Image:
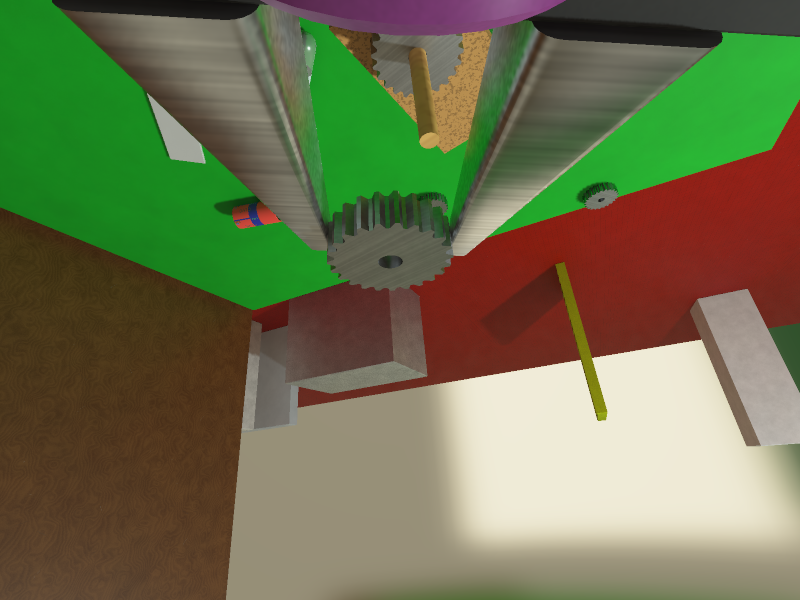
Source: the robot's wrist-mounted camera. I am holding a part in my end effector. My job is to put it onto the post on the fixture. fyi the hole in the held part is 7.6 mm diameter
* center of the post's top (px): [429, 140]
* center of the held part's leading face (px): [389, 232]
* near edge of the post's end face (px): [429, 132]
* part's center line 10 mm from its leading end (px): [390, 259]
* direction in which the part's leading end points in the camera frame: [-0.05, -0.90, 0.43]
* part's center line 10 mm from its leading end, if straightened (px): [391, 259]
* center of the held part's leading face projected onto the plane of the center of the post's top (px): [382, 141]
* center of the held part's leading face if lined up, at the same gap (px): [442, 230]

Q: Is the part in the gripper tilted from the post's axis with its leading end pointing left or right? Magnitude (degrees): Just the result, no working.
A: right, 1.0°

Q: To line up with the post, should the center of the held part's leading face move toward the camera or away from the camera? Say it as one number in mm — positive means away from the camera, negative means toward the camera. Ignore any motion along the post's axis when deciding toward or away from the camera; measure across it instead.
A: 2.6

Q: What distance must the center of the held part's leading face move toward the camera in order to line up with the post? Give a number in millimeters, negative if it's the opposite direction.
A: -2.6

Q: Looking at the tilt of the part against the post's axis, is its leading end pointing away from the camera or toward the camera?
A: away

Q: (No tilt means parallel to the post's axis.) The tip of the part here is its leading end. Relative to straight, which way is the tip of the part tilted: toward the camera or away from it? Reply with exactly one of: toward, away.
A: away
